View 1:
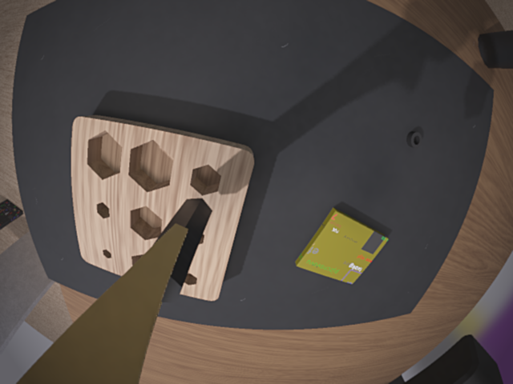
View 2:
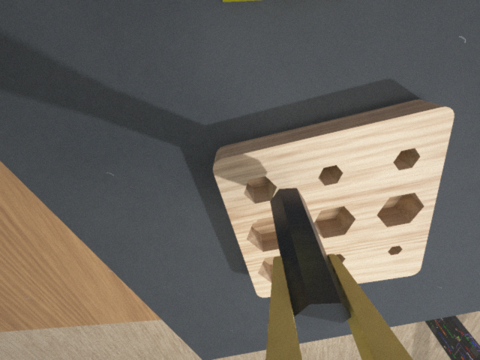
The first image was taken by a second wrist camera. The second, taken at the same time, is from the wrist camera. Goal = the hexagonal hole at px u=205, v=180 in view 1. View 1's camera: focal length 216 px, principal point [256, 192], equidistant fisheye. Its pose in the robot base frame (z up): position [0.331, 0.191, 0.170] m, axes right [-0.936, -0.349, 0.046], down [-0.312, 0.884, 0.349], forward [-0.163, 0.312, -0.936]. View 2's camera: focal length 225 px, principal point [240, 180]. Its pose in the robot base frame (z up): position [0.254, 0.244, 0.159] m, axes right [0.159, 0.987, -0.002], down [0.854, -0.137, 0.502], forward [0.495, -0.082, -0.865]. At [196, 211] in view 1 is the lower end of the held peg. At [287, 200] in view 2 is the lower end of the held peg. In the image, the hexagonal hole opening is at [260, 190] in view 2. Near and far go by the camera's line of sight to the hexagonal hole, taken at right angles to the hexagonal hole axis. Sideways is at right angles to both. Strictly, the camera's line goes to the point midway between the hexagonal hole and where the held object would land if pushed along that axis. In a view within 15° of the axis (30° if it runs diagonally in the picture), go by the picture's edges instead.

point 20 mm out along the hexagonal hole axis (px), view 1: [199, 189]
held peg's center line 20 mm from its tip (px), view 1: [188, 225]
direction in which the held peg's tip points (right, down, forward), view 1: [-0.01, -0.34, 0.94]
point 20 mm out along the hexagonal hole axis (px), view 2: [262, 207]
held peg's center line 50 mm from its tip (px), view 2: [307, 268]
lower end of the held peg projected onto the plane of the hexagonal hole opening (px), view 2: [282, 185]
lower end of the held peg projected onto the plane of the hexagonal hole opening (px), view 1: [201, 200]
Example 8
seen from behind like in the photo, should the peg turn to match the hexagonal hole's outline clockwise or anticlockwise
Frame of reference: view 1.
anticlockwise
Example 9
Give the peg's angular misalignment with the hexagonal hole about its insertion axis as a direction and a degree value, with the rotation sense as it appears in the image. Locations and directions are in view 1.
clockwise 11 deg
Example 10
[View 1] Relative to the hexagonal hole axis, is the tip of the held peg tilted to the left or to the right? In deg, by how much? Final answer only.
right, 2°
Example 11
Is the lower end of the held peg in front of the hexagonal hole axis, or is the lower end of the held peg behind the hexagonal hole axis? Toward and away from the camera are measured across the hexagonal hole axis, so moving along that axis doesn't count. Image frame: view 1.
behind
